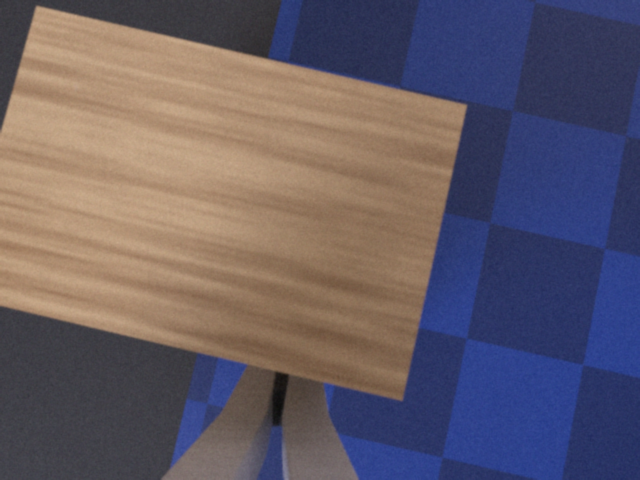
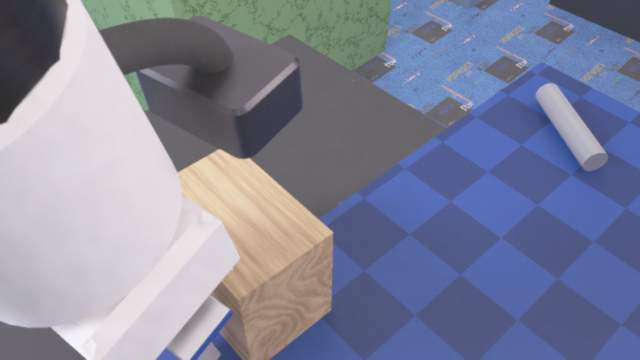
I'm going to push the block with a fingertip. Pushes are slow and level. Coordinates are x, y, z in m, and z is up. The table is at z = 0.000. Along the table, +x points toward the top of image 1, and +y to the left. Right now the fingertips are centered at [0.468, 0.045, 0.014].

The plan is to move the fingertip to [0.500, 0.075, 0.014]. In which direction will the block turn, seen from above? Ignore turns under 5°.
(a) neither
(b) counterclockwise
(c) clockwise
c

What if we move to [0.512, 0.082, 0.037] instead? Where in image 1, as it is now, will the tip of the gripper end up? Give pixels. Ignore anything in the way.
[140, 241]
